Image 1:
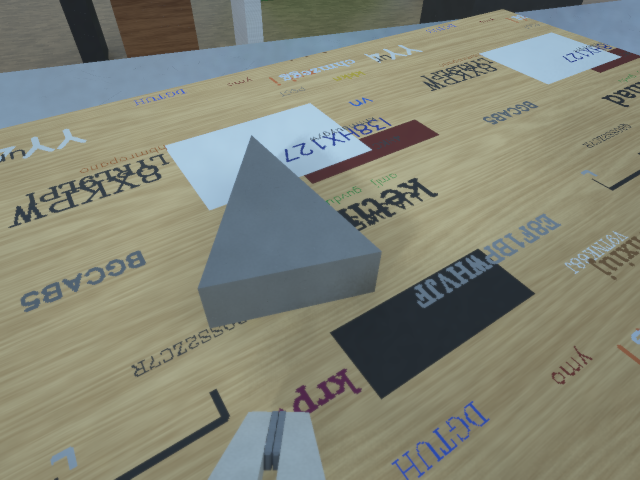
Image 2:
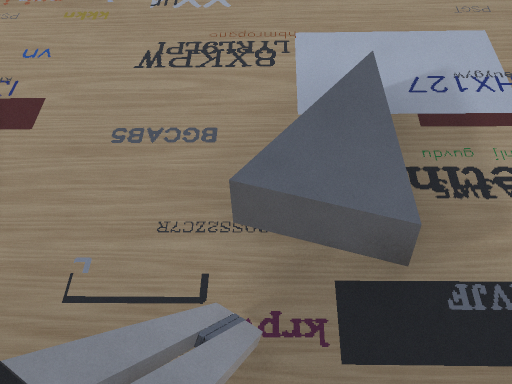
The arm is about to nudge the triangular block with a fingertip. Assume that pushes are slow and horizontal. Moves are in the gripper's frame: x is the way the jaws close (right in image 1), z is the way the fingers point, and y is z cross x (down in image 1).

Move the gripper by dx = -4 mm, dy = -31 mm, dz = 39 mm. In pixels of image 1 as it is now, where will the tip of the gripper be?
[278, 285]

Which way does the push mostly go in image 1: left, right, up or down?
up

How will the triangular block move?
It slides along with almost no turn.

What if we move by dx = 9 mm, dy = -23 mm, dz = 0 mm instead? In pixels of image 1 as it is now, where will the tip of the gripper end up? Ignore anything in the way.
[311, 343]

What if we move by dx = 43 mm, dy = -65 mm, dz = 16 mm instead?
[420, 196]

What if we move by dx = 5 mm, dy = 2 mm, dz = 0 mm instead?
[295, 425]
